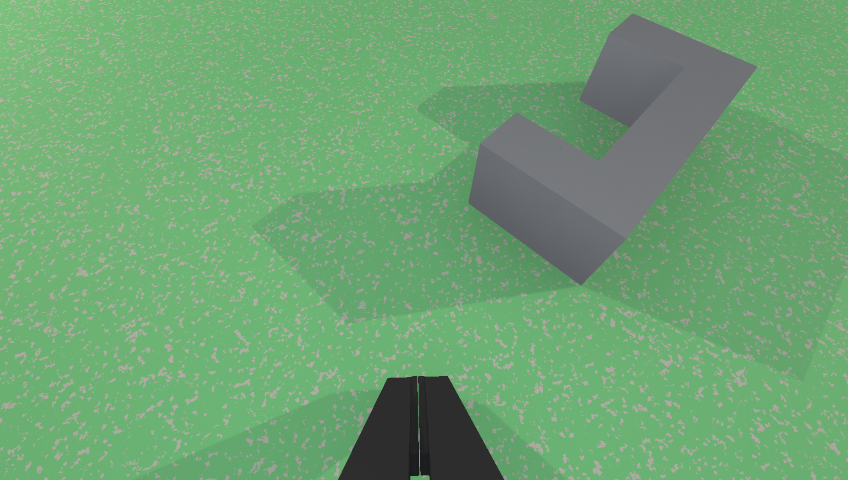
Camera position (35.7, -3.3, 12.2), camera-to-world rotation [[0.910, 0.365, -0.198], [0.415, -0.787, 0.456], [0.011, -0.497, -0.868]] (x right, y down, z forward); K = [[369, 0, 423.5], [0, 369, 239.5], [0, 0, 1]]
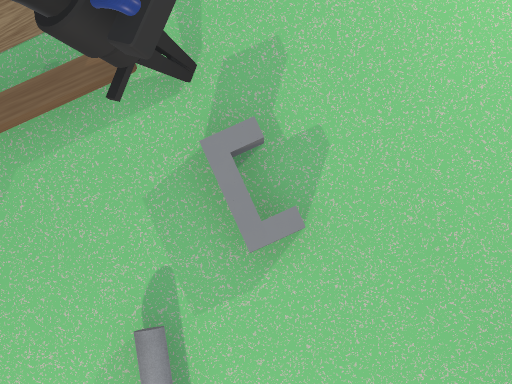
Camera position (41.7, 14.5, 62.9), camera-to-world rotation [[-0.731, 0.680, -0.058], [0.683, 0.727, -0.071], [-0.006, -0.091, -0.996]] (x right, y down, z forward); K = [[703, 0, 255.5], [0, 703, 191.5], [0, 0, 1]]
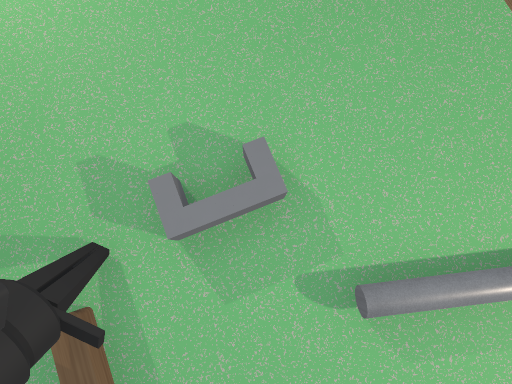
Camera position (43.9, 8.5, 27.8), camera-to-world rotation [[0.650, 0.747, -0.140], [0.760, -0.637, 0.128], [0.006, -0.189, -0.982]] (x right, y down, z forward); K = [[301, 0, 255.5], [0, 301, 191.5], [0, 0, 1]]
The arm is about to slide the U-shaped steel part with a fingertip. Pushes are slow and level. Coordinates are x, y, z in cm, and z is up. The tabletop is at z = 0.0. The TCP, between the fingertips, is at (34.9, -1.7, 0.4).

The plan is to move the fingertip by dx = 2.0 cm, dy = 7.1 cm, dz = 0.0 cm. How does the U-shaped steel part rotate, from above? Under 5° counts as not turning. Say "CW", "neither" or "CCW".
neither
